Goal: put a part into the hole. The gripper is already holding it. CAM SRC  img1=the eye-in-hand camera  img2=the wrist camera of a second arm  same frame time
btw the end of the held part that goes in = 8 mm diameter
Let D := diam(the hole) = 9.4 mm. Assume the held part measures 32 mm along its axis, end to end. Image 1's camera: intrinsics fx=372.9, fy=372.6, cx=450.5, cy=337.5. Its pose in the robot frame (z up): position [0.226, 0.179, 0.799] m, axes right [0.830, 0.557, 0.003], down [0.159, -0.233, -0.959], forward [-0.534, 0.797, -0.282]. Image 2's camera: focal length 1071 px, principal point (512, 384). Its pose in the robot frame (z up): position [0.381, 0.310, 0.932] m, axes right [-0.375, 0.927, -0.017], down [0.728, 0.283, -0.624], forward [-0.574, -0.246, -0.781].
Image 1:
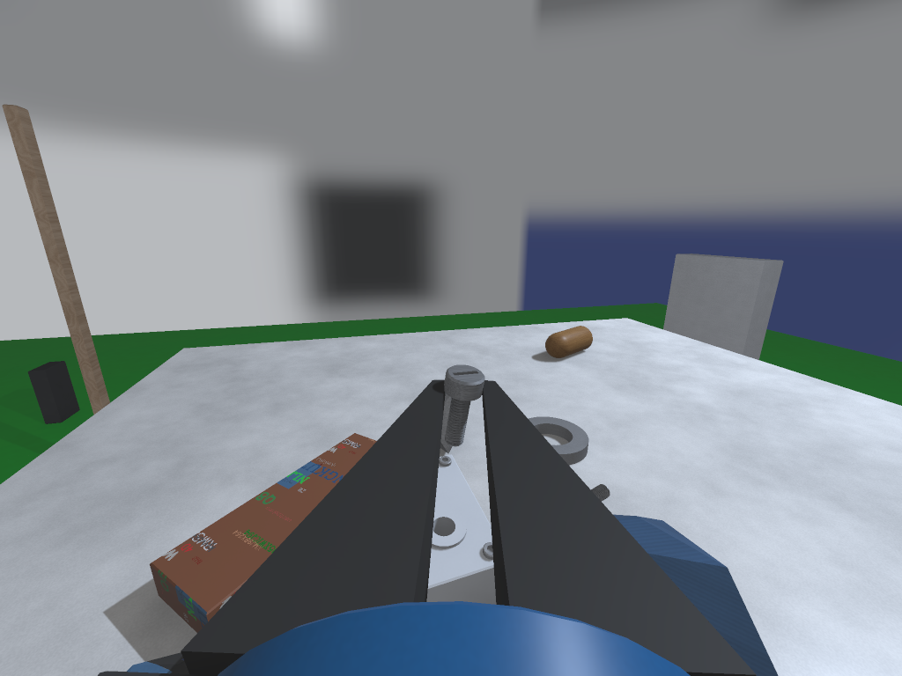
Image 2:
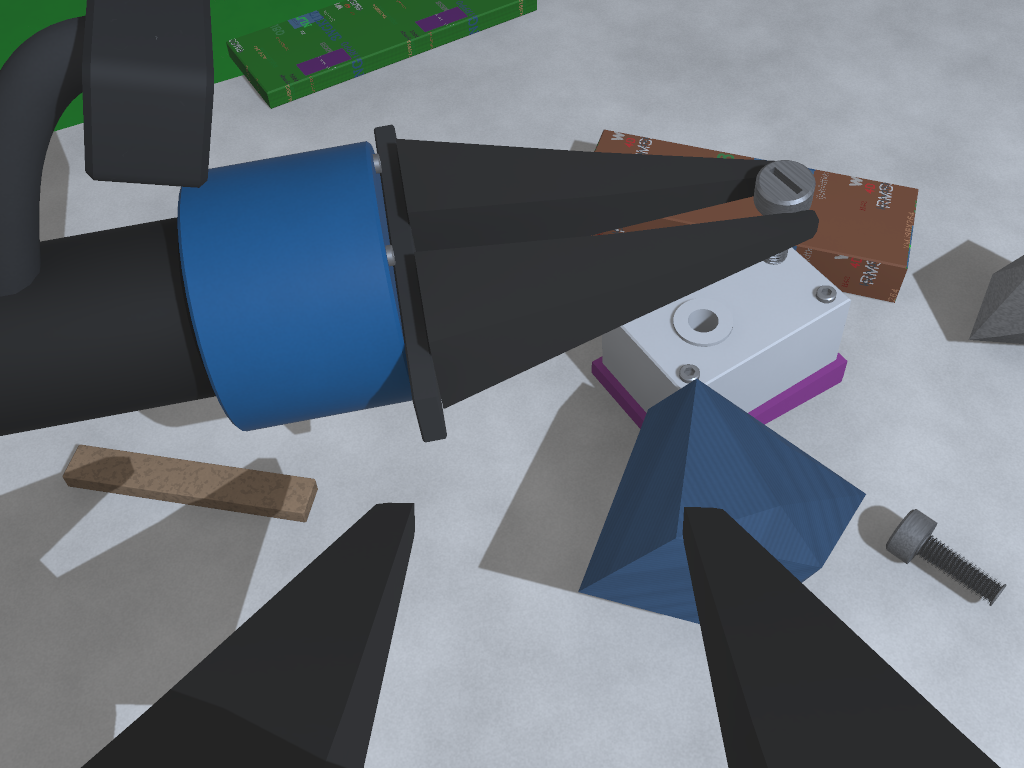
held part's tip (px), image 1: (453, 440)
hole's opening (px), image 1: (443, 526)
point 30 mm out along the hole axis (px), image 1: (445, 465)
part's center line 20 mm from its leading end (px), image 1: (461, 400)
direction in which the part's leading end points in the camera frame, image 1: [-0.14, 0.91, 0.39]
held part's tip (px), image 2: (773, 254)
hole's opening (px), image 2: (703, 320)
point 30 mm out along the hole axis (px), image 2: (709, 254)
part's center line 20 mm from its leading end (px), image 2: (780, 210)
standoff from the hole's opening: 27.5 mm
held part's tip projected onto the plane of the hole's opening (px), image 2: (763, 315)
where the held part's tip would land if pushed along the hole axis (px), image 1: (451, 492)
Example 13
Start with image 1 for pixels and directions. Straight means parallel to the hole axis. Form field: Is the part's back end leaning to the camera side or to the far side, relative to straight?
The back end leans 2° to the camera side.
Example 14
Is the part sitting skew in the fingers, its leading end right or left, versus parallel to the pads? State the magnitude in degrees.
8 degrees left
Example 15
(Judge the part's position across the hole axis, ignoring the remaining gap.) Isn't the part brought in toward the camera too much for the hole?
No
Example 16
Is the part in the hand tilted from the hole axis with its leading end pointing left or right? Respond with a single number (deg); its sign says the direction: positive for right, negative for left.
-6
